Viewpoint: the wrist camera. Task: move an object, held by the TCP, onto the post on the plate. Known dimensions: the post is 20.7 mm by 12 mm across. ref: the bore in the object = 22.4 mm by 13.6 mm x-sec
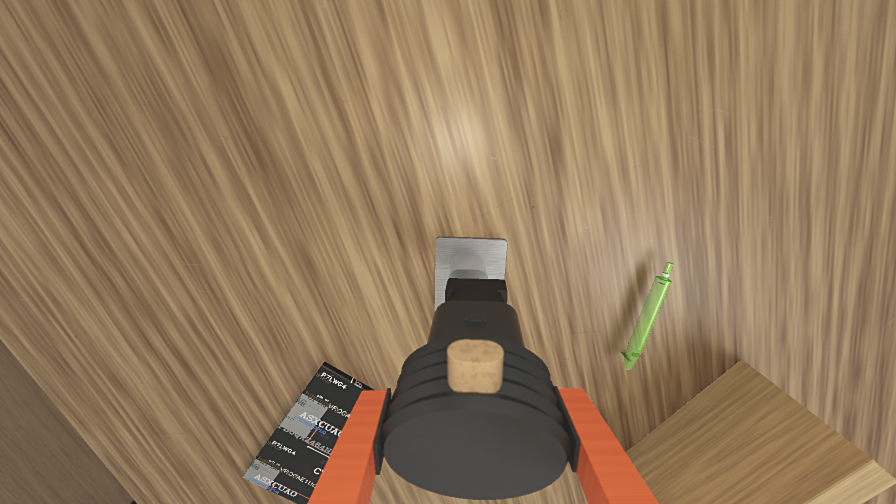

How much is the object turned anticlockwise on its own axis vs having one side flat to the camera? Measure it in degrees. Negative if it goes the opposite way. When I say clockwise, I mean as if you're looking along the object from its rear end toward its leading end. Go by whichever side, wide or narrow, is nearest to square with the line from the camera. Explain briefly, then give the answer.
Across its leading end, its midline runs from (447,295) to (504,296)
Square to the camera, that would run from (447,295) to (504,296)
So it's rolled about 0°
So: 0
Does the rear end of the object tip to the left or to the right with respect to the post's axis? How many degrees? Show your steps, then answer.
Leading end at (476,296)
50 mm back along its center line: (474,366)
If it were straight, that would be at (484,365)
The difference has a component of 9.4 px to the left
At about 3.07 px/mm, that's 9.4 / 3.07 = 3.1 mm
Its rear end leans asin(3.1 / 50) = 4° that way, so its leading end points to the right
So: Left, 4°
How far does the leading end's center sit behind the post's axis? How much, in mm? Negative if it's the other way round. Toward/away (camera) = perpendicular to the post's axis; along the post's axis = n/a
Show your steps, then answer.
Leading end at (476,296), post at (468,280)
Gap along the axis ≈ 17.2 mm
Pushed straight on, it lands at (474,281)
Its miss has a component of 1.6 px away from the viewer
Scale that way ≈ 1.77 px/mm
Offset = 1.6 / 1.77 = 0.9 mm
So: 0.9
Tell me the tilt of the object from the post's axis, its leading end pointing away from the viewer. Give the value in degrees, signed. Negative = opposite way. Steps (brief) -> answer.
If it were straight, the object would be seen about 27° from end-on
It's seen about 27° from end-on
Its rear end leans 27 - 27 = 0°
So: 0
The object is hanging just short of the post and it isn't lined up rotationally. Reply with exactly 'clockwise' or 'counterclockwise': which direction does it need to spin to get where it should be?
clockwise
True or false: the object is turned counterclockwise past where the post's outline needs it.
True
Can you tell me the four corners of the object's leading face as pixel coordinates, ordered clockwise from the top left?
(447,277), (505,279), (504,314), (447,312)
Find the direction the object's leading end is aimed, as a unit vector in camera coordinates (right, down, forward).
[0.07, -0.32, 0.95]
